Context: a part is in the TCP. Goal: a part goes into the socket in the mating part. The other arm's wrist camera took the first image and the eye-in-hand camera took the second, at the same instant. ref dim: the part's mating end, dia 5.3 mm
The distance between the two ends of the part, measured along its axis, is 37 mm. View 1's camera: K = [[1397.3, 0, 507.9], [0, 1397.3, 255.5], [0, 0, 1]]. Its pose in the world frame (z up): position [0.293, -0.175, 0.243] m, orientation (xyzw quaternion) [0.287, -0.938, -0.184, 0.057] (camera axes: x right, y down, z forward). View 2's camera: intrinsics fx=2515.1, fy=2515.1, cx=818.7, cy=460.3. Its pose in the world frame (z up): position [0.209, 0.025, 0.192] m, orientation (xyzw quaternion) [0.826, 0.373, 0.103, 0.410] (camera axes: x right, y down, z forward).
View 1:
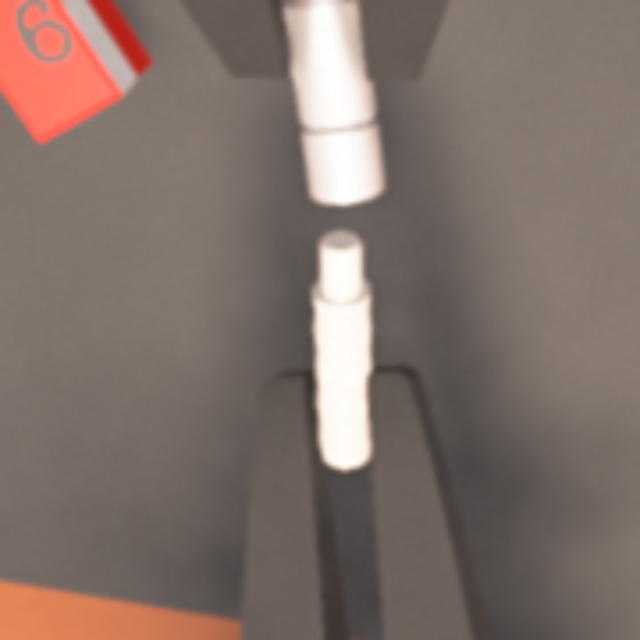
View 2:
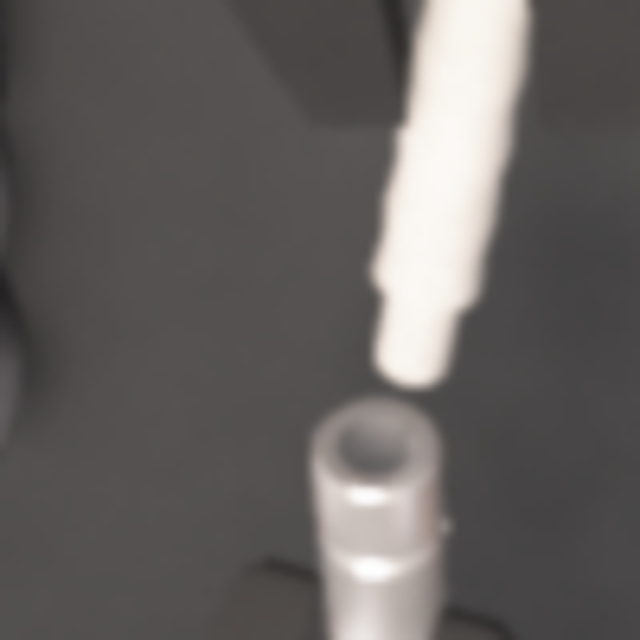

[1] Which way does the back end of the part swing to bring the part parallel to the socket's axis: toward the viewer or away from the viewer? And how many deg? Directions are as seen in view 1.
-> toward, 14.9°
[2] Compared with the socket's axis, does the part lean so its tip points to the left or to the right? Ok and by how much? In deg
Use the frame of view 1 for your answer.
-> right, 5.1°
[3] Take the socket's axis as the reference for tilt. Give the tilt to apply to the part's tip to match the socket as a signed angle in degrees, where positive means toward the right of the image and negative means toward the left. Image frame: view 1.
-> -5.1°
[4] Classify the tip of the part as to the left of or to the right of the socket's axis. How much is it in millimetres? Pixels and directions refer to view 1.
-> left, 1.9 mm
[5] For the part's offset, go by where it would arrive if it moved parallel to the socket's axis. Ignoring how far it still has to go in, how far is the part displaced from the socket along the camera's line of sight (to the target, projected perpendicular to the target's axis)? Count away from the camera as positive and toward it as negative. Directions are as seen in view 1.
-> +2.9 mm
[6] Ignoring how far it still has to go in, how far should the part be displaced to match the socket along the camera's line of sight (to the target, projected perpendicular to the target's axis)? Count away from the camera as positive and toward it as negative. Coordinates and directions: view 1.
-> -2.9 mm
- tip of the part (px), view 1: (340,241)
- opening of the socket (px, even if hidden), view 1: (348,192)
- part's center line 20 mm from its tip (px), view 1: (343,360)
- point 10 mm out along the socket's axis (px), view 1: (357,264)
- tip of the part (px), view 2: (411,361)
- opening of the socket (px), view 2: (376,445)
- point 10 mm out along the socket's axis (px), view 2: (370,362)
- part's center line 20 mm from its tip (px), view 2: (455,139)
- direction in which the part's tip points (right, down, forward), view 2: [-0.25, 0.74, 0.62]
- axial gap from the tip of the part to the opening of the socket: 7.5 mm
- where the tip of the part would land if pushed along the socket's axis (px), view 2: (414,424)
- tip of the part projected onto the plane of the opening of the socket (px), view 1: (333,187)
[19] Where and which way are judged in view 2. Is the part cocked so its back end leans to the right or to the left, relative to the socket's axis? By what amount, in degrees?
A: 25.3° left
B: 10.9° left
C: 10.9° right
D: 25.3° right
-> C
